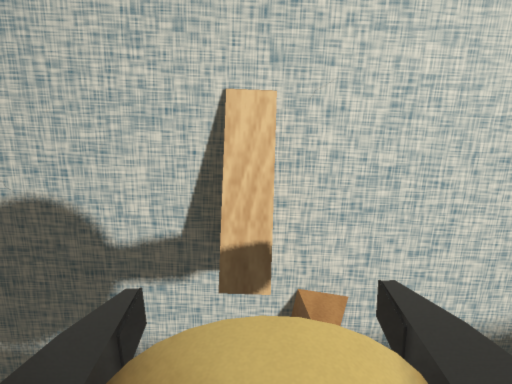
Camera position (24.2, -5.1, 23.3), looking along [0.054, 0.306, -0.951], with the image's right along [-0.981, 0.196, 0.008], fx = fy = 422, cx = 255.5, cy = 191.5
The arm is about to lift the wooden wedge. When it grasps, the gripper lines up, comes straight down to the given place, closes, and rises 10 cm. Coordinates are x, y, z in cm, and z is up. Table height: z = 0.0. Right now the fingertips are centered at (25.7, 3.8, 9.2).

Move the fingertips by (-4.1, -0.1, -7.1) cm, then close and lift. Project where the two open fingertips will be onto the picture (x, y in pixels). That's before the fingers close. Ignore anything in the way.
(250, 215) and (416, 209)

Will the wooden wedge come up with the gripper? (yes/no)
no

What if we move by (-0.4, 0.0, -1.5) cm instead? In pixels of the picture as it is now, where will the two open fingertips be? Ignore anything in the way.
(163, 283) and (376, 276)

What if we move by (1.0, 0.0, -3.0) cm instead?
(140, 271) and (336, 265)

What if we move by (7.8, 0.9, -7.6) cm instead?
(49, 267) and (205, 262)

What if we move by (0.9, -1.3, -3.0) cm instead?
(133, 245) and (335, 238)

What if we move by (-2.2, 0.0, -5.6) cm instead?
(213, 235) and (389, 230)

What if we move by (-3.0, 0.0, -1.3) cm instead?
(224, 274) and (442, 267)
